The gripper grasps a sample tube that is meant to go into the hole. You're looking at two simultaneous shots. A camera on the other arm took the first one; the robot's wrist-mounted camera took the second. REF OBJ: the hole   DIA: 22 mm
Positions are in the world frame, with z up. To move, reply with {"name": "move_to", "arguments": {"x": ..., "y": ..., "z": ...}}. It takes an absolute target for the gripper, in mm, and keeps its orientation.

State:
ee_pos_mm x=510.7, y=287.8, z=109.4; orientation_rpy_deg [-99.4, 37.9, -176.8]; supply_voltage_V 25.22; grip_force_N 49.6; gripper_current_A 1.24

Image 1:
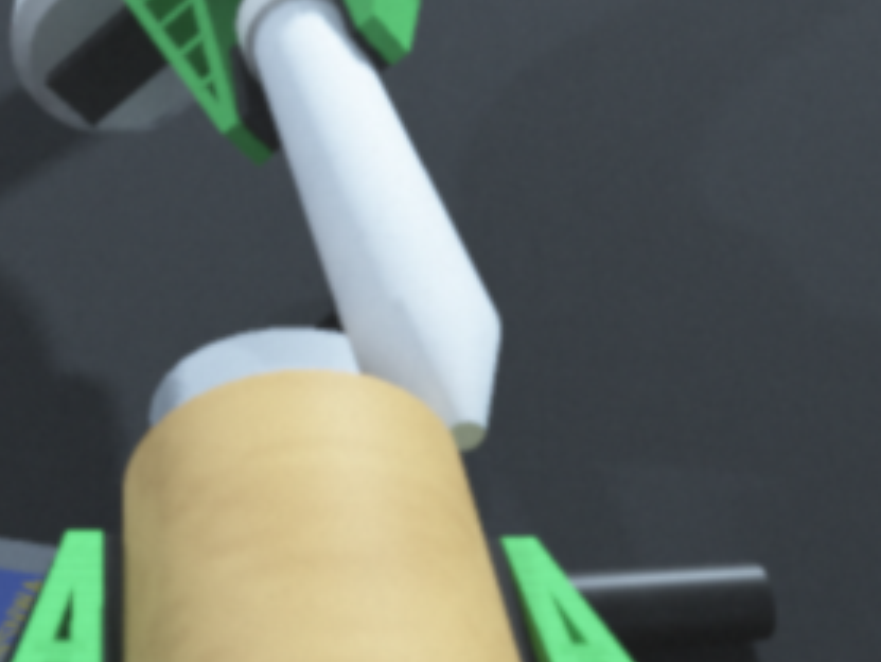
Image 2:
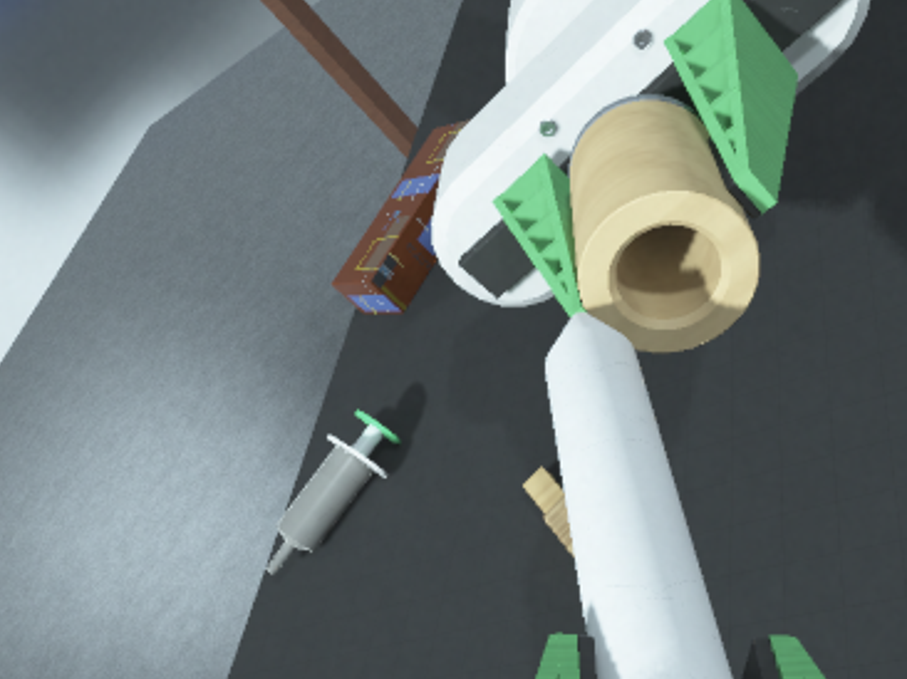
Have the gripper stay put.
{"name": "move_to", "arguments": {"x": 510.7, "y": 287.8, "z": 109.4}}
